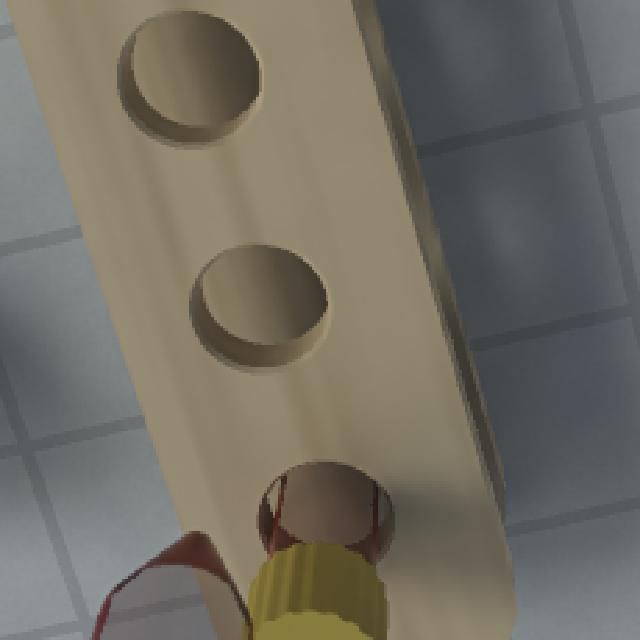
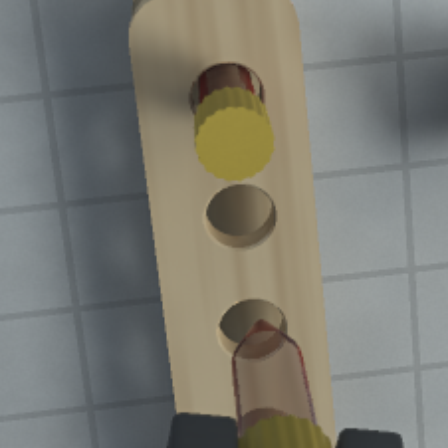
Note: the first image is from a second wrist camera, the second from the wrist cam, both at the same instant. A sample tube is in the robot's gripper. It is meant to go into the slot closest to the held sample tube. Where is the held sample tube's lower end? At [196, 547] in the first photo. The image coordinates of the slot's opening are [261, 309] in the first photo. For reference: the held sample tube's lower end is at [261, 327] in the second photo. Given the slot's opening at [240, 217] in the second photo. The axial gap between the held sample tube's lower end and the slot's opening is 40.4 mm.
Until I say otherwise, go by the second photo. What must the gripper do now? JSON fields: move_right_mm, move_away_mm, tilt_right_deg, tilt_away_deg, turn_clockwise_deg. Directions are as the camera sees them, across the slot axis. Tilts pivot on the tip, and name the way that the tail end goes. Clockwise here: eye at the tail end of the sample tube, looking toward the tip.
{"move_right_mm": -0.8, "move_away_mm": 0.1, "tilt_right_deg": 0, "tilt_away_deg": 0, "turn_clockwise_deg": 0}

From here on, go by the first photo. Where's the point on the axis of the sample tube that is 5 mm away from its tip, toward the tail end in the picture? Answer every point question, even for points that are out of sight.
[186, 588]

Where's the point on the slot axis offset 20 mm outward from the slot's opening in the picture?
[237, 407]

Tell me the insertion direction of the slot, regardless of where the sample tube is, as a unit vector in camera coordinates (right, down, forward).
[0.00, -0.22, 0.97]

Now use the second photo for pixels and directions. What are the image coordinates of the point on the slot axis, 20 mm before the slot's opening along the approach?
[247, 266]

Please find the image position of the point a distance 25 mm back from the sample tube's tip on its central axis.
[277, 425]

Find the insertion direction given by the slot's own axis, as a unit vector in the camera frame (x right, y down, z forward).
[-0.07, -0.22, 0.97]

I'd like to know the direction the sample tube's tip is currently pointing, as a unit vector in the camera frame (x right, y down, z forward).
[-0.07, -0.22, 0.97]

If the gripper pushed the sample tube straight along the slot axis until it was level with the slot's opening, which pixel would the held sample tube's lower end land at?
[243, 216]

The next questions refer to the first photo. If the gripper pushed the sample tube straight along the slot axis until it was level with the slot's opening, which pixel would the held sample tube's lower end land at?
[254, 312]

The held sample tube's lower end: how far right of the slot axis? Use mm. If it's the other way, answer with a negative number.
-1

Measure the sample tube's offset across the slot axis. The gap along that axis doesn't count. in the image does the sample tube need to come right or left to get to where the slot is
right
